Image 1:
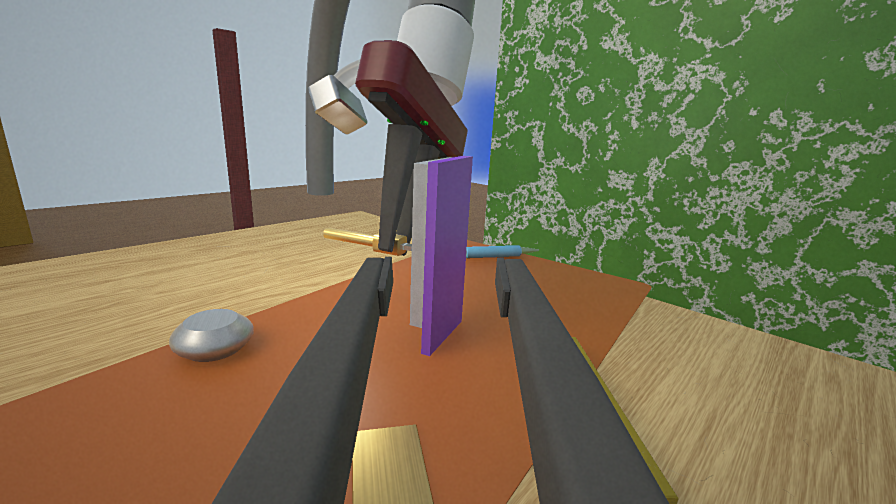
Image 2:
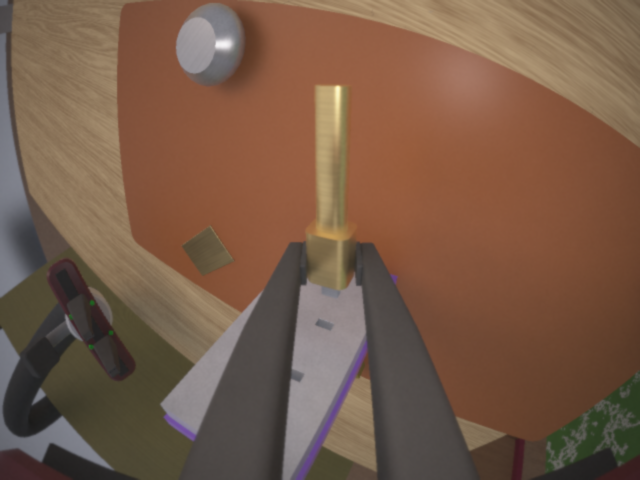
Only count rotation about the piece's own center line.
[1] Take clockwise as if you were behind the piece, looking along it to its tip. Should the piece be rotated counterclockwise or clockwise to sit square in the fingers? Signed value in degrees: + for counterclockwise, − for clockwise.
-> +22
